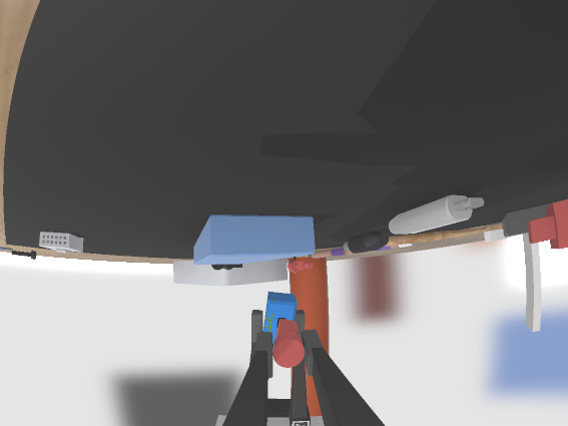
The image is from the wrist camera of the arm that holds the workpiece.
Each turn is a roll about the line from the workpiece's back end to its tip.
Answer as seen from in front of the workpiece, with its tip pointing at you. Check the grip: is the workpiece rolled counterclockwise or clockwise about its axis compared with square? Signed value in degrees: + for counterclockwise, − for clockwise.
+12
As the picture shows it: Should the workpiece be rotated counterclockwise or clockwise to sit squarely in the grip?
counterclockwise
